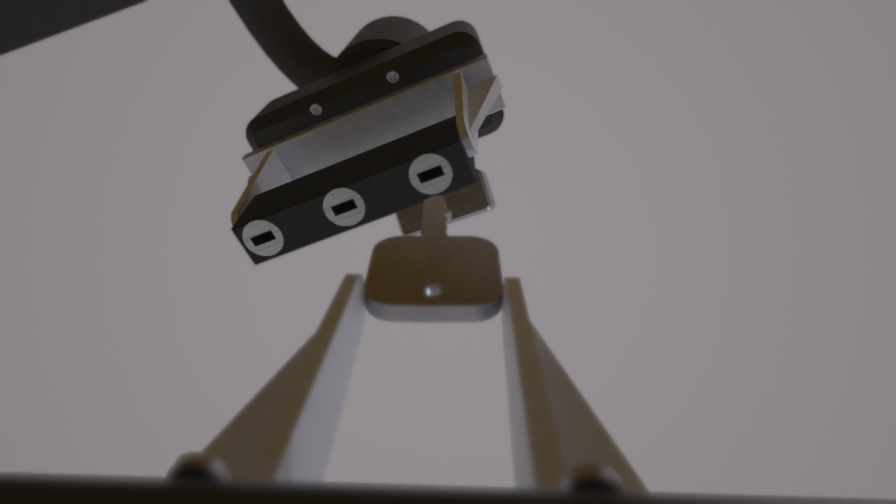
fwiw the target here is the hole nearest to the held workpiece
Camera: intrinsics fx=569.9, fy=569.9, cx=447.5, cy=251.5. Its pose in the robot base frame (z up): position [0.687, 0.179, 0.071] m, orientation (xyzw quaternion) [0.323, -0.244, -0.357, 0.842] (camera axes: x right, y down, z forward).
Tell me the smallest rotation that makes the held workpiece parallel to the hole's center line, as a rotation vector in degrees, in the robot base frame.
[0, 0, 0]
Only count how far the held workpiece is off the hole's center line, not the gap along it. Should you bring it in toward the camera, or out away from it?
Out away from it
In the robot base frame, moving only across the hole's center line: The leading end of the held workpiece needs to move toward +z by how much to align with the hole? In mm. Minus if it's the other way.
3.1
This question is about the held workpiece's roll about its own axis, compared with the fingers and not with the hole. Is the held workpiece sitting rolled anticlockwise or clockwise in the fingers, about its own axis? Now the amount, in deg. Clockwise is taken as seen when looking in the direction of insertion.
0°
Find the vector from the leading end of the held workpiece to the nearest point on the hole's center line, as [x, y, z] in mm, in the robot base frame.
[-1.6, 3.2, 3.1]
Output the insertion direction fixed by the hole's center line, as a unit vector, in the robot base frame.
[-0.77, -0.59, 0.22]
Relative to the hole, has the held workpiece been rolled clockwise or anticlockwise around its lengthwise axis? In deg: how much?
Clockwise, 22°
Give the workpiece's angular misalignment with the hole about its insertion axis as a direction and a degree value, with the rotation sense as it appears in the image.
clockwise 22 deg
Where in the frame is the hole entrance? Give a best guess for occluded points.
(430, 174)
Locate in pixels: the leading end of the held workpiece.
(438, 200)
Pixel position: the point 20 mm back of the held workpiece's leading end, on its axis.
(436, 237)
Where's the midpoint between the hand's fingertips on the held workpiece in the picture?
(433, 292)
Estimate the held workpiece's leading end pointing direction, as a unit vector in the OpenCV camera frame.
[0.01, -0.50, 0.86]
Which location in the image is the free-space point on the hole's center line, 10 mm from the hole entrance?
(429, 187)
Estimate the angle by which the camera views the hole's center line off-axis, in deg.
22°
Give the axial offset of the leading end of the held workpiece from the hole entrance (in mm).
26.6 mm
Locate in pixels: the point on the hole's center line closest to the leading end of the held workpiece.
(427, 213)
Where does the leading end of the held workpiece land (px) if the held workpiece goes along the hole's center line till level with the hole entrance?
(440, 162)
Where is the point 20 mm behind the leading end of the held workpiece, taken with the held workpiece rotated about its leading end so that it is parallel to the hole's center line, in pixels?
(436, 237)
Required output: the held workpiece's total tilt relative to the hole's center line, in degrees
0°
